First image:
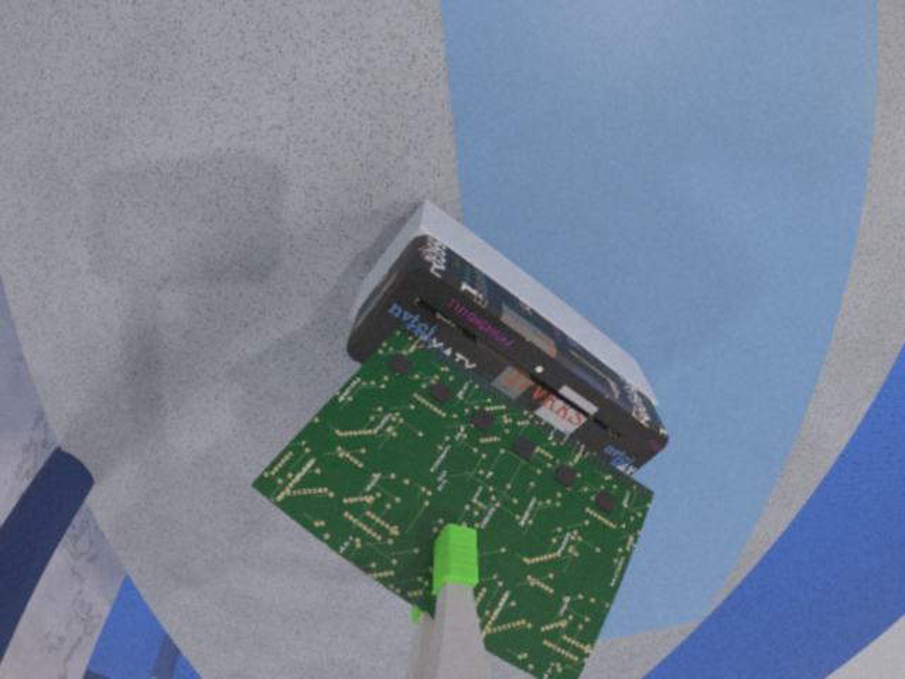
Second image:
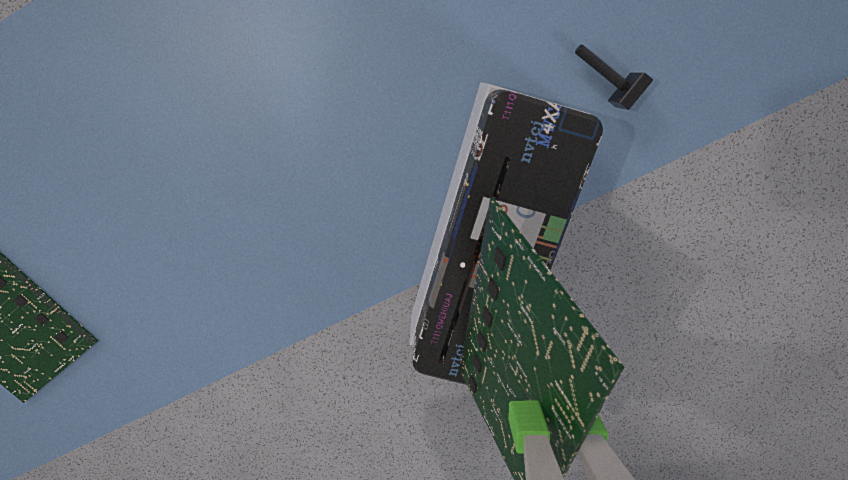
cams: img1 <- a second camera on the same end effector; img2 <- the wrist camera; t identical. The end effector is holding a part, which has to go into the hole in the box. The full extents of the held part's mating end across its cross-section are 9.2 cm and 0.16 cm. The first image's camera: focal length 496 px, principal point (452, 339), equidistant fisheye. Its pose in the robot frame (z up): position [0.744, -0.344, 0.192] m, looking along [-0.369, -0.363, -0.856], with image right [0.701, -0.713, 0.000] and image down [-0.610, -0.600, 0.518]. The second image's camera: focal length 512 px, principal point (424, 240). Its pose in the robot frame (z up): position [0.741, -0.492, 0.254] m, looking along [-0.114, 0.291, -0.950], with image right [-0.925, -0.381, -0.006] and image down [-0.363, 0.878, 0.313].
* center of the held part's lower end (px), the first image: (529, 411)
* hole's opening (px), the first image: (530, 376)
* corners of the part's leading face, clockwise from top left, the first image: (408, 328), (648, 488), (646, 489), (407, 331)
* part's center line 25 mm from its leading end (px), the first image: (490, 475)
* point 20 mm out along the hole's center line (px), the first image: (539, 415)
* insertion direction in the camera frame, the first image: [0.00, -0.52, 0.86]
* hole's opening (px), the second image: (472, 267)
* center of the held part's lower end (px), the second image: (473, 297)
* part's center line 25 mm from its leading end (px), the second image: (505, 350)
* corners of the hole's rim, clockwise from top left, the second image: (504, 160), (510, 161), (444, 361), (438, 359)
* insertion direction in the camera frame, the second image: [0.01, -0.31, 0.95]
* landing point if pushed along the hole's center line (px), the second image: (469, 276)
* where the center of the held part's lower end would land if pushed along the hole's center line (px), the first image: (521, 371)
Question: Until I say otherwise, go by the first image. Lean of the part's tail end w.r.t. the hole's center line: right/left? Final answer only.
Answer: left
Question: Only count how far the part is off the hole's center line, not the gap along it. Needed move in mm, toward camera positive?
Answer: -3 mm
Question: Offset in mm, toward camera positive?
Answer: 3 mm
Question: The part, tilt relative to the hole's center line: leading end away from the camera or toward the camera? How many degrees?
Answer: toward, 4°
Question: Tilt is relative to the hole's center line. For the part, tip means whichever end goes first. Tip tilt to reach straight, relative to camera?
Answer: 4° away from the camera.
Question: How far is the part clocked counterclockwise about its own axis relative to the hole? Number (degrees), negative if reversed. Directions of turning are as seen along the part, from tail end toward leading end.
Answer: +17
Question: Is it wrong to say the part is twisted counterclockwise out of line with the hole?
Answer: No
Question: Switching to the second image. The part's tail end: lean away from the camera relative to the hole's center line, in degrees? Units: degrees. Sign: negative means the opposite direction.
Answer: +29
